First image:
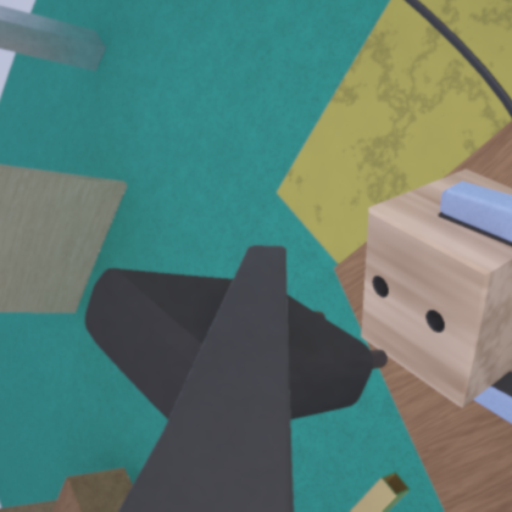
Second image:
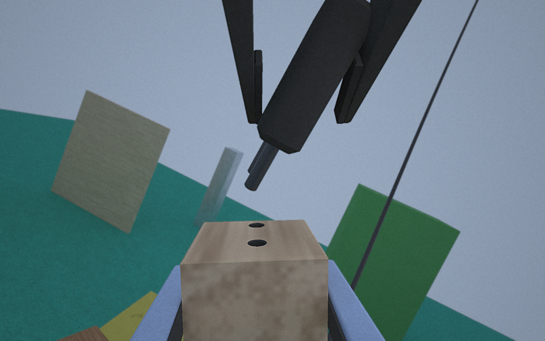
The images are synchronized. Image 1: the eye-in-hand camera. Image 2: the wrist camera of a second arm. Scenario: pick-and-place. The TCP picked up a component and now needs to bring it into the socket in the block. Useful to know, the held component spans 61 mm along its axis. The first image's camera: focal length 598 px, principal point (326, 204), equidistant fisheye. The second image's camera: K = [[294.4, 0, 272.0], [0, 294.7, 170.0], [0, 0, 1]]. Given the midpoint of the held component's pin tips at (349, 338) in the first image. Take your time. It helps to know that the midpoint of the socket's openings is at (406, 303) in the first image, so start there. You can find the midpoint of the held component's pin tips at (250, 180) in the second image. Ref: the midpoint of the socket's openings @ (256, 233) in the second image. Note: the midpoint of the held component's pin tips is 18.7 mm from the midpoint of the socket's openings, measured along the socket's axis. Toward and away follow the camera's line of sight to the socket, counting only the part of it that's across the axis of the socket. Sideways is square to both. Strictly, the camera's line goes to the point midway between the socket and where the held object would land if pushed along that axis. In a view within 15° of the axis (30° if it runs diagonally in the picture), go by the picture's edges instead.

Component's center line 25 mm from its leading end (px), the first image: (280, 342)
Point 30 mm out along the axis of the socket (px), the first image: (313, 354)
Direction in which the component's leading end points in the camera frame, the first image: [0.58, 0.15, 0.80]
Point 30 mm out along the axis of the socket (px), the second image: (255, 148)
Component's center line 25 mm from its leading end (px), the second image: (286, 116)
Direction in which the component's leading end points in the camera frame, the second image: [-0.49, 0.85, 0.18]
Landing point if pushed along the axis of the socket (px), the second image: (251, 232)
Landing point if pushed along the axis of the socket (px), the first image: (404, 308)

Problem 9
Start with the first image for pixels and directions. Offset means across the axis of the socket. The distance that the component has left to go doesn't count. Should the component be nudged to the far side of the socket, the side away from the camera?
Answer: No

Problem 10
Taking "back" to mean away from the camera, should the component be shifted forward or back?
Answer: forward

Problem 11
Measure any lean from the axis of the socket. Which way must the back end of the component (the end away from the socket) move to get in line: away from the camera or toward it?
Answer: Away from the camera

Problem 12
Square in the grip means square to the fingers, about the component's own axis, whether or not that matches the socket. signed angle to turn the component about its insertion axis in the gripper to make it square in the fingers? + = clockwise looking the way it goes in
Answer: -2°

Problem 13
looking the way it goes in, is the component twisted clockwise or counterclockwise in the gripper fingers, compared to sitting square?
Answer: clockwise
